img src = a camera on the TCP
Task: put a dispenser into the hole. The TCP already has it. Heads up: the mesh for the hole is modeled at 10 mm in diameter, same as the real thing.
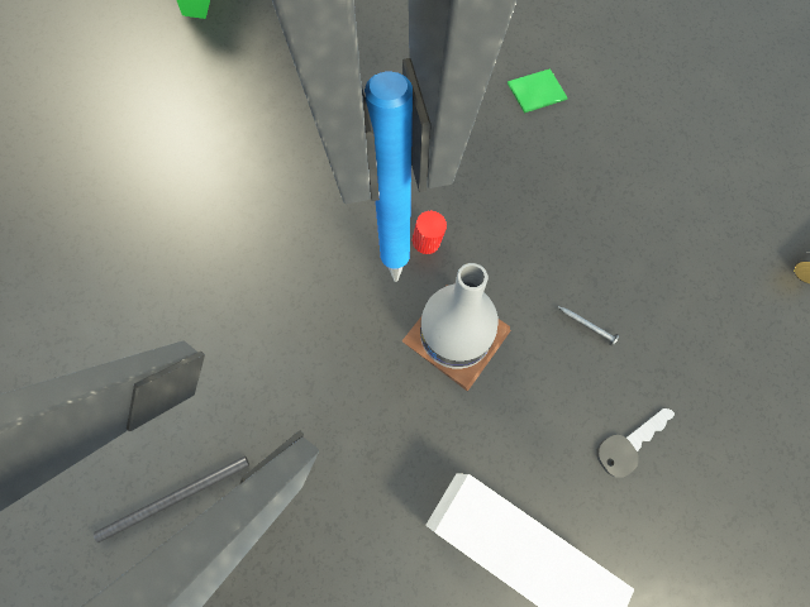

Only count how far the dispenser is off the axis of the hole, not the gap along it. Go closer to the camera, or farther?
Farther.
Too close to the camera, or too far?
Too close.
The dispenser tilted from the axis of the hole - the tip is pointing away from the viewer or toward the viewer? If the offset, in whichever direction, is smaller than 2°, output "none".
none
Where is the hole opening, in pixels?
[472, 276]
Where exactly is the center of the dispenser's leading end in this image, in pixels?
[395, 279]
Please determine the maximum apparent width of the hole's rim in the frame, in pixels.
24
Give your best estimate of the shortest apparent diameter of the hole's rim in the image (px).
21
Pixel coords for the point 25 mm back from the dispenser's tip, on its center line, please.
[394, 244]
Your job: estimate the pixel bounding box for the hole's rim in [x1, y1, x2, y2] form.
[460, 265, 484, 287]
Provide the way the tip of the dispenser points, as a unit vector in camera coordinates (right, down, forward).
[0.00, 0.38, 0.93]
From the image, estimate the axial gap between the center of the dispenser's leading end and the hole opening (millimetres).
33.3
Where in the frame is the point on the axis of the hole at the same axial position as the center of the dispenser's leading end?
[483, 236]
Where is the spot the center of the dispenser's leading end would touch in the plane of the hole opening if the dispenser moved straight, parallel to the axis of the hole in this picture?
[397, 314]
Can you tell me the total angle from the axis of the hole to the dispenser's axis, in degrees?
0
